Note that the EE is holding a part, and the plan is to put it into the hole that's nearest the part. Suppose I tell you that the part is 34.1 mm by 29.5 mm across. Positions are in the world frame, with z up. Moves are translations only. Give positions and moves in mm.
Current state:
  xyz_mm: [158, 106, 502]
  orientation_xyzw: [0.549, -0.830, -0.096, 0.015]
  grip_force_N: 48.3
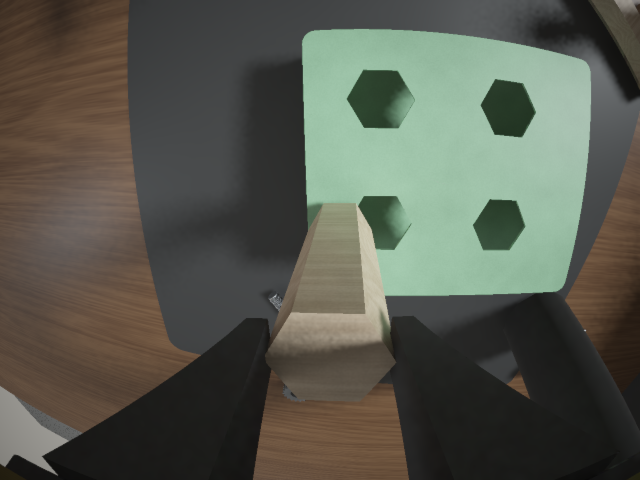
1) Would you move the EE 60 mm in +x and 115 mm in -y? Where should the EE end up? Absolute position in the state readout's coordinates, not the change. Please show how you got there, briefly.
Now at [158, 106, 502]
Move by [60, -115, 0]
x: 158 + 60 = 218
y: 106 - 115 = -9
z: 502 + 0 = 502
=> [218, -9, 502]
